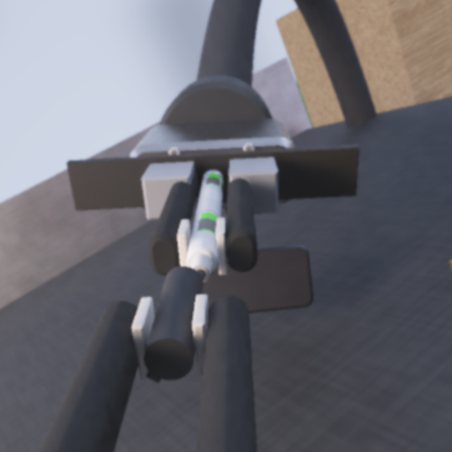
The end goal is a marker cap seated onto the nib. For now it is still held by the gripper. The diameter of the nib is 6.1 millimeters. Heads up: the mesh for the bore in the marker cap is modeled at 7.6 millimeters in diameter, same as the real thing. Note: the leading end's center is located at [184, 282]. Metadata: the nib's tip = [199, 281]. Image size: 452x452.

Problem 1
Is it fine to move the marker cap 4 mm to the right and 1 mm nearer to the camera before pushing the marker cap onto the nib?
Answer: Yes. It's already straight, so go ahead.
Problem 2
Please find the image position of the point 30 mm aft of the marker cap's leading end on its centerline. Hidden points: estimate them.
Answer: [172, 340]
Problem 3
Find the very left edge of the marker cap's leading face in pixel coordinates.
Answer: [165, 279]
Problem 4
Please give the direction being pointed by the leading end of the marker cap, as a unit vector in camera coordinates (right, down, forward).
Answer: [0.00, -0.47, 0.88]
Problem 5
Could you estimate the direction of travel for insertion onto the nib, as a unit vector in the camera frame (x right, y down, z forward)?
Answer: [0.00, -0.47, 0.88]
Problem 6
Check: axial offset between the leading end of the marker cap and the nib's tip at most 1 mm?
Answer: Yes
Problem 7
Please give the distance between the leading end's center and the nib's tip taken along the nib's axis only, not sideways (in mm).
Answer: 0 mm
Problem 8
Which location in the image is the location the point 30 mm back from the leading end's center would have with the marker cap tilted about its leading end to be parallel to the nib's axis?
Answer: [173, 340]
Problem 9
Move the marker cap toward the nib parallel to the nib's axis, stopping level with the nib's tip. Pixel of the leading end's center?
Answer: [184, 282]
